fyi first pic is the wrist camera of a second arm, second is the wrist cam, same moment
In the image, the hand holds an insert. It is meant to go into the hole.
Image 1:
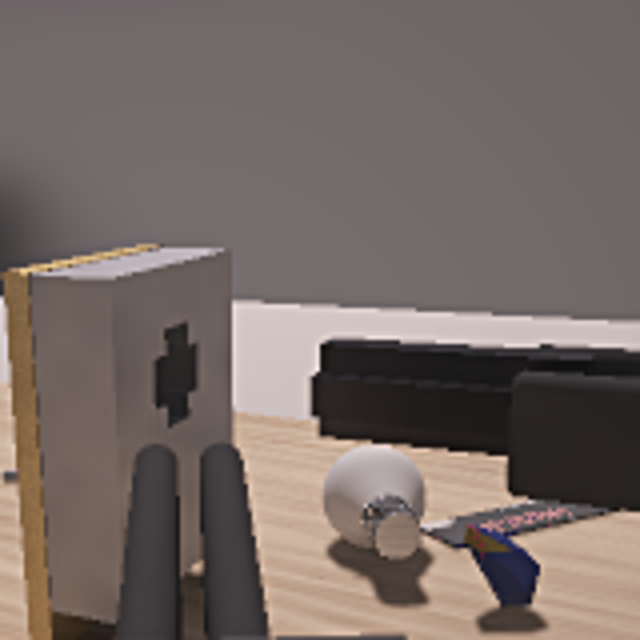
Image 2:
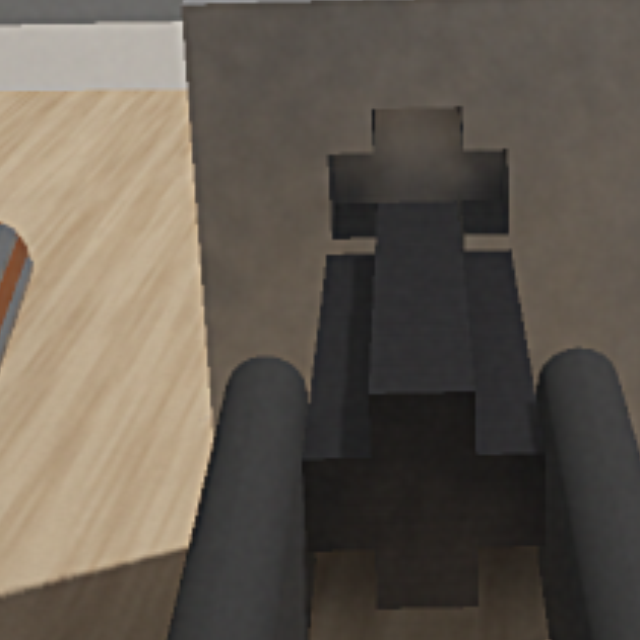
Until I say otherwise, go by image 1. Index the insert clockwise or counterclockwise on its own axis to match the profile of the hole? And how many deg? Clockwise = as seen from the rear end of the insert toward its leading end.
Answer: 0°
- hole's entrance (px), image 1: (177, 374)
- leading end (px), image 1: (325, 386)
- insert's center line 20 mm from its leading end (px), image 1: (430, 395)
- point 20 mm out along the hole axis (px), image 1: (268, 382)
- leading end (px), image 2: (419, 288)
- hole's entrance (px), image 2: (419, 194)
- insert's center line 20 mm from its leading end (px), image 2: (421, 366)
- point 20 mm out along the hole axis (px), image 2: (420, 250)
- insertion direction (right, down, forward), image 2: [0.00, -0.36, 0.93]
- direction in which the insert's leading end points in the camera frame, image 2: [0.00, -0.36, 0.93]
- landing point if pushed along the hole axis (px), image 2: (417, 194)
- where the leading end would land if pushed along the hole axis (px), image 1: (177, 374)
